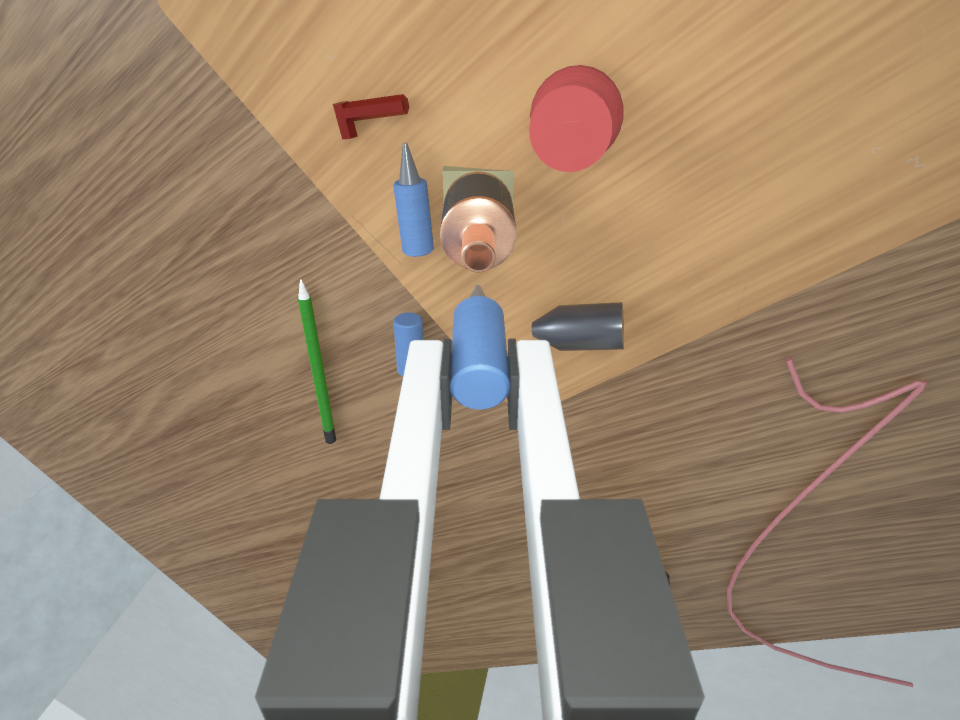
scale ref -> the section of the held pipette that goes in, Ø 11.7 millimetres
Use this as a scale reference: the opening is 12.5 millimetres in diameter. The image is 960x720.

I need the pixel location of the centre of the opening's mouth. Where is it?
(478, 257)
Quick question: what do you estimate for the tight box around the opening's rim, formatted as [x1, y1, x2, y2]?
[464, 244, 492, 270]
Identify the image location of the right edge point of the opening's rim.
(492, 257)
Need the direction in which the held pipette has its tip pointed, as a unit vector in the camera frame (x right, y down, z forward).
[-0.01, -0.61, 0.79]
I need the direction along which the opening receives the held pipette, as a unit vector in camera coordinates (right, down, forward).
[0.00, -0.57, 0.82]
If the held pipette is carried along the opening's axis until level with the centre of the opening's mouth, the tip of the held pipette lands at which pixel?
(477, 249)
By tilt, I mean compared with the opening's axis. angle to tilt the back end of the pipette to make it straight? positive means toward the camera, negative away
+3°
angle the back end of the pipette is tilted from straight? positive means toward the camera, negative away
-3°
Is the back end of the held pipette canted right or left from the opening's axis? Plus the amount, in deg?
Right, 1 degree
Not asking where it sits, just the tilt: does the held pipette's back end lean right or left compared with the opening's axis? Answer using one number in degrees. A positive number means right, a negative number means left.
1
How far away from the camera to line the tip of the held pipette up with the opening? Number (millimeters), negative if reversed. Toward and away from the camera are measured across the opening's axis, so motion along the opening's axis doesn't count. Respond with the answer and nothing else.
3.9
